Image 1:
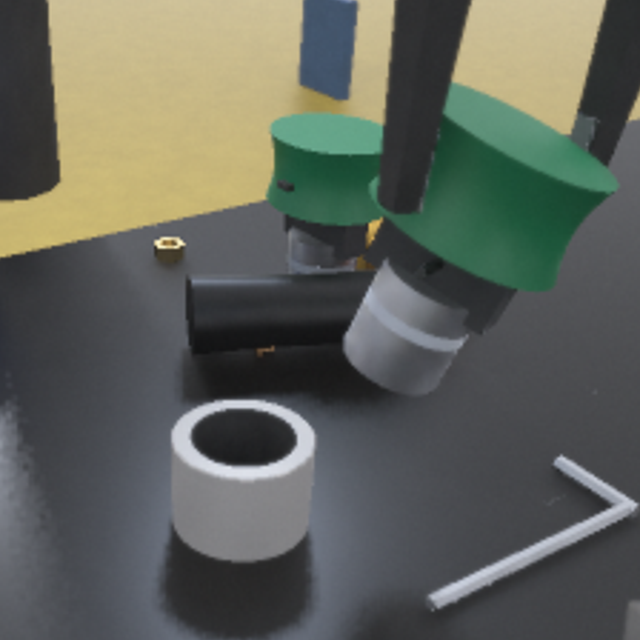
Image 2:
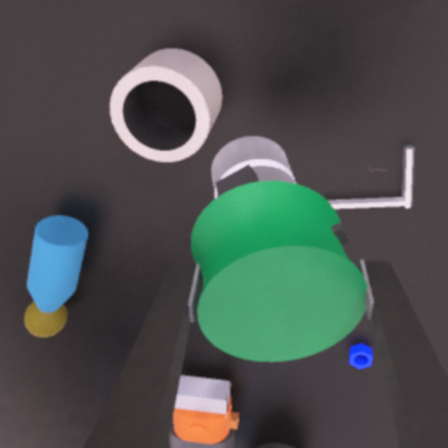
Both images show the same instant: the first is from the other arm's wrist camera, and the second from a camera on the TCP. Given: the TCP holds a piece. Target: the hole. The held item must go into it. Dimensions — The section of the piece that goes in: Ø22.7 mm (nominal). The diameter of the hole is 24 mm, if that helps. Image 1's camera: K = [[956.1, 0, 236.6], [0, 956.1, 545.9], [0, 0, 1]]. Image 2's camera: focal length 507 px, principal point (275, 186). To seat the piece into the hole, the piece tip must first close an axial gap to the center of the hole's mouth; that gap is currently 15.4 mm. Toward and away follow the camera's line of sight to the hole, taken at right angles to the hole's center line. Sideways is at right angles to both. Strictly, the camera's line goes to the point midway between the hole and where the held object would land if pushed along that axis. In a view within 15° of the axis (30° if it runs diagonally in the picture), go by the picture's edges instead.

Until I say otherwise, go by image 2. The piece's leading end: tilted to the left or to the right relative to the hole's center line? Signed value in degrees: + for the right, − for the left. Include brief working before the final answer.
Leading end at (249, 166)
50 mm back along its center line: (283, 301)
If it were straight, that would be at (218, 272)
The difference has a component of 73.8 px to the right
At about 4.52 px/mm, that's 73.8 / 4.52 = 16.3 mm
Its back end leans asin(16.3 / 50) = 19° that way, so its leading end points to the left
Answer: -19
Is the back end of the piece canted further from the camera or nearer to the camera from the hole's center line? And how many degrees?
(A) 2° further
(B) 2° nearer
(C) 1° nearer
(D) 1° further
A
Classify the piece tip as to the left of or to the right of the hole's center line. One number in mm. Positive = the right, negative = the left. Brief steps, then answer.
Leading end at (249, 166), hole at (159, 116)
Gap along the axis ≈ 15.4 mm
Pushed straight in, it lands at (255, 145)
Its miss has a component of 98.3 px to the right
Scale that way ≈ 3.16 px/mm
Offset = 98.3 / 3.16 = 31.1 mm
Answer: 31.1
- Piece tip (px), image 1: (388, 364)
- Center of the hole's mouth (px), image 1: (243, 436)
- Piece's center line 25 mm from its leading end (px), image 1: (445, 264)
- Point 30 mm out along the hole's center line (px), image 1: (248, 312)
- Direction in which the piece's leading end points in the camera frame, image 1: [-0.35, 0.69, 0.63]
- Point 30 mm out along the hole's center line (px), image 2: (127, 157)
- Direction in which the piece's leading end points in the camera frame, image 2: [-0.19, -0.63, 0.75]
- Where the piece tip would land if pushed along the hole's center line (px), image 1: (380, 424)
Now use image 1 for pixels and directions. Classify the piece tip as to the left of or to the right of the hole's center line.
Right
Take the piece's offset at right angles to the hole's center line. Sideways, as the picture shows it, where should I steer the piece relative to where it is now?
Further left
